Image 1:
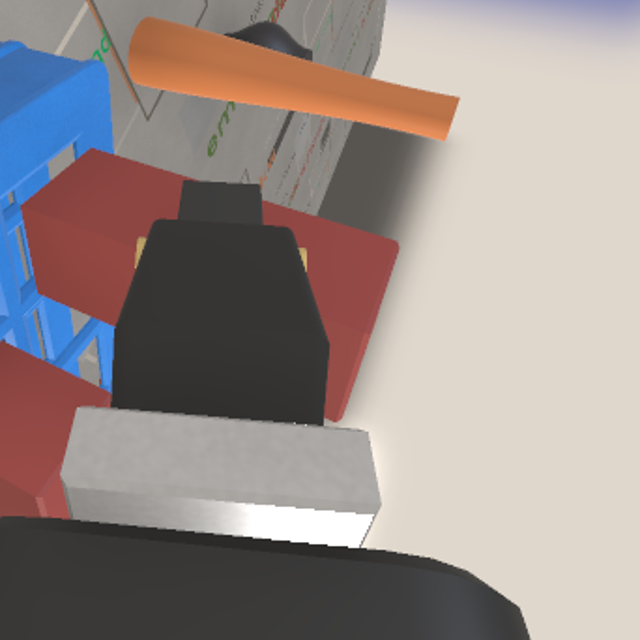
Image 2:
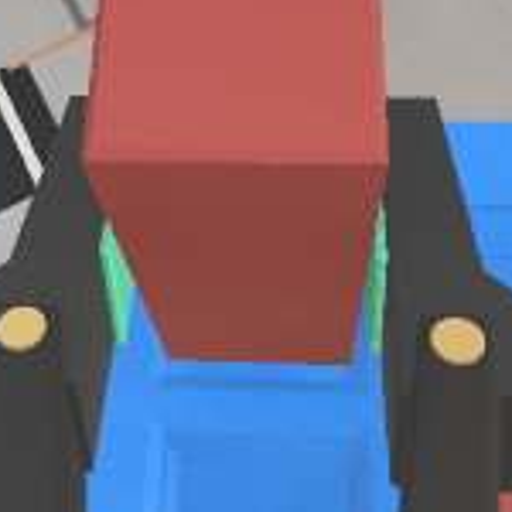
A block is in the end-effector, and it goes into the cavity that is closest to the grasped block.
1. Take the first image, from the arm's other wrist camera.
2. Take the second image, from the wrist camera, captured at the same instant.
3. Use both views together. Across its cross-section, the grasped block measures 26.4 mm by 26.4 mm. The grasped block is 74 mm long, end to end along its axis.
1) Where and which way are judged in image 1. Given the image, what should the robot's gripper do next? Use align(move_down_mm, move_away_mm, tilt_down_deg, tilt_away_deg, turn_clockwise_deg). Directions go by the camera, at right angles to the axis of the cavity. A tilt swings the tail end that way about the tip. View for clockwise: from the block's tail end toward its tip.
align(0.4, -0.4, 0, 0, 0)
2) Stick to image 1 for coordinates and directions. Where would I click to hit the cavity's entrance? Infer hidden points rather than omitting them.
(52,217)
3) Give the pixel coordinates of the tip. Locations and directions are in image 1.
(61,218)
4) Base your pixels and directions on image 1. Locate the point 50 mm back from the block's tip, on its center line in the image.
(254,290)
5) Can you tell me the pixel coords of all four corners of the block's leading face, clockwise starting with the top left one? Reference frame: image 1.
(20,205), (86,151), (94,229), (36,287)
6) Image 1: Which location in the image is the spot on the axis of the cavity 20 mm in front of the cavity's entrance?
(122,243)
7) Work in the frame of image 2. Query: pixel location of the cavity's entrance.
(260,284)
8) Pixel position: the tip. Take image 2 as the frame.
(260,276)
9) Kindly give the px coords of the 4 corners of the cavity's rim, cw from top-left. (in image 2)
(175,199), (349,201), (354,379), (165,373)
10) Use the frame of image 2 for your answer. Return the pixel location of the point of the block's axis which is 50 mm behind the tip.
(246,137)
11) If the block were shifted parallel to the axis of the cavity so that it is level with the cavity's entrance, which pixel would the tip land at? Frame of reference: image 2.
(260,281)
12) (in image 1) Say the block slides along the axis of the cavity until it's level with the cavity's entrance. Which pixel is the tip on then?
(53,216)
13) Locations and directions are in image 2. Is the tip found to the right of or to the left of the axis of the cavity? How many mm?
right, 0.1 mm
